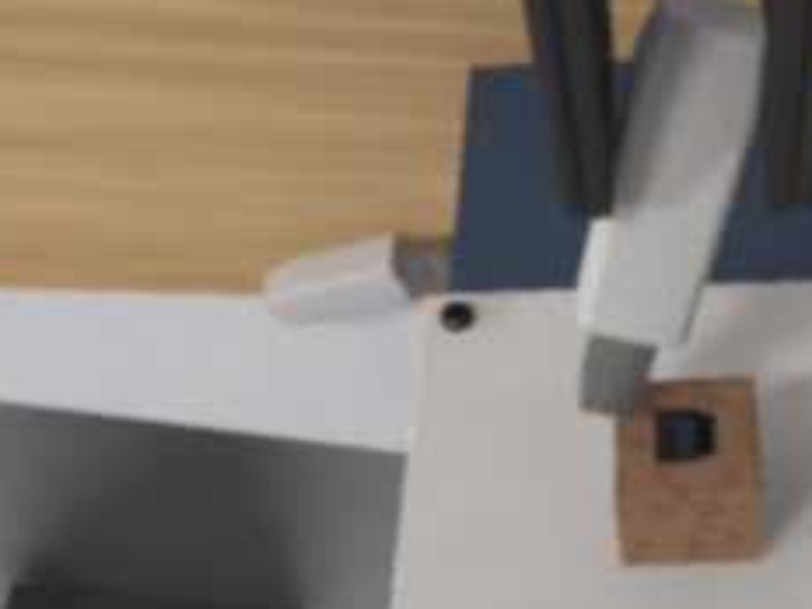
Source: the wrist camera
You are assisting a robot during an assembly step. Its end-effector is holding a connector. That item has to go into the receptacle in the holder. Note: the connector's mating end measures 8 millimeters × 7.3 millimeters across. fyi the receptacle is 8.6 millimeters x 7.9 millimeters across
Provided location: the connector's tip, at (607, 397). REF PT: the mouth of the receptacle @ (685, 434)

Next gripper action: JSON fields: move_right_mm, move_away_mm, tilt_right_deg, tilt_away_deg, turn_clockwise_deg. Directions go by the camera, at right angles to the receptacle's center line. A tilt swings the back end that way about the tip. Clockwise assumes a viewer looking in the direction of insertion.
{"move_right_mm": 9.3, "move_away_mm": -5.3, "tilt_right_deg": -17, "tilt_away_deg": -13, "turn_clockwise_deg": -1}
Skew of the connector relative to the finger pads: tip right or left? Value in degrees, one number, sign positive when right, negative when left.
-17
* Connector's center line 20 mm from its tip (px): (647, 255)
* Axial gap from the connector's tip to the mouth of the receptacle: 1.7 mm
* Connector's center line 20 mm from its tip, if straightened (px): (593, 277)
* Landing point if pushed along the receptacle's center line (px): (609, 406)
